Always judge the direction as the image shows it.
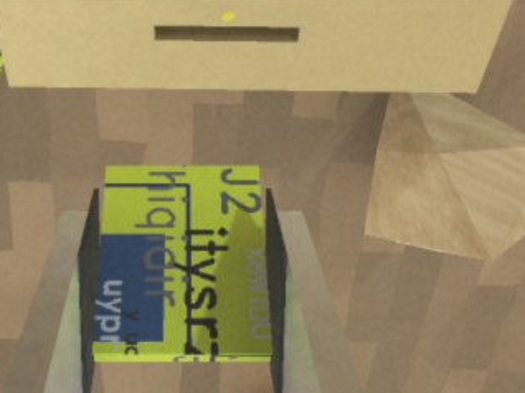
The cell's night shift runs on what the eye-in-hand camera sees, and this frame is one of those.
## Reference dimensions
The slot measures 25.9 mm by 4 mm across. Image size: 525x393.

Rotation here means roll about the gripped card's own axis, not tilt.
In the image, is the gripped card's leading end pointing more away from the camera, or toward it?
away

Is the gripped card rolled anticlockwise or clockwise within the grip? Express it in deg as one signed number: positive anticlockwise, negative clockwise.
0
